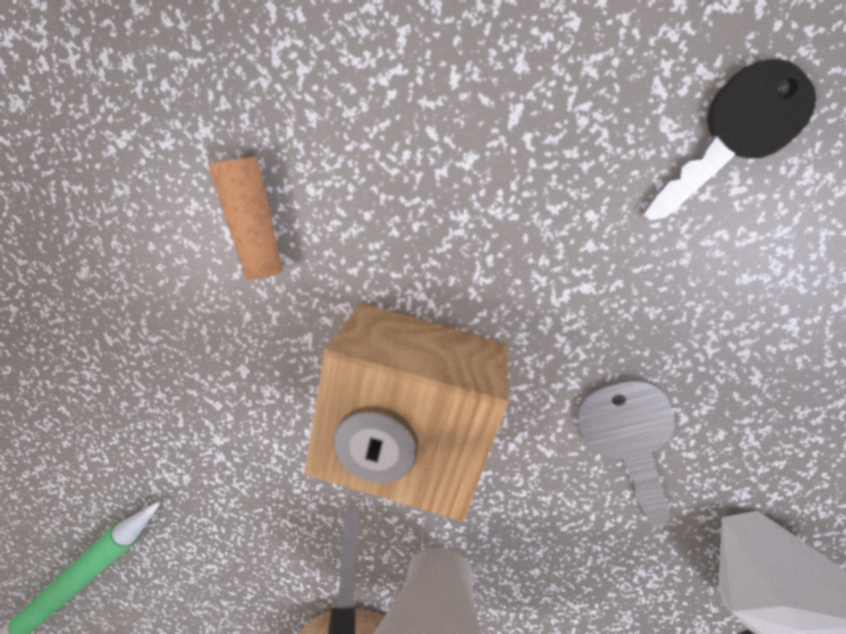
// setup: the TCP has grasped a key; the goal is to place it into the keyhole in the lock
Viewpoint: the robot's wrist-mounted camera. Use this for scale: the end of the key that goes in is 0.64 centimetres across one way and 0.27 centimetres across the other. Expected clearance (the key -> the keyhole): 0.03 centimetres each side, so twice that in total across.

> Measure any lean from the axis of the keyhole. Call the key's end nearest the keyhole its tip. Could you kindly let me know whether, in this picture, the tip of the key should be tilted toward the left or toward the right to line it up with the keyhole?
The tip should be tilted toward the right.
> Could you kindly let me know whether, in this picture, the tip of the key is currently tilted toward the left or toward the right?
The tip is tilted toward the left.
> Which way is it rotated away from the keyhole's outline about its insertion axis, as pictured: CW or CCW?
CCW
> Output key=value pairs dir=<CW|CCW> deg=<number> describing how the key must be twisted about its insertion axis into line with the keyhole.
dir=CW deg=10
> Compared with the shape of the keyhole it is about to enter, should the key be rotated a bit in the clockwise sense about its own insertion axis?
Yes
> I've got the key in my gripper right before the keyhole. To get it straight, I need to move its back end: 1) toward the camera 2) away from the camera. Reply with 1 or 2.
1
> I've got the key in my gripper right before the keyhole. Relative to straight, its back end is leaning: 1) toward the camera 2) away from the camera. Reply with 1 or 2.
2
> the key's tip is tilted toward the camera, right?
yes
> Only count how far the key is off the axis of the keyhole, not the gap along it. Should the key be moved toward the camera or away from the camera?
toward the camera
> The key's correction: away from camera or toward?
Toward the camera.
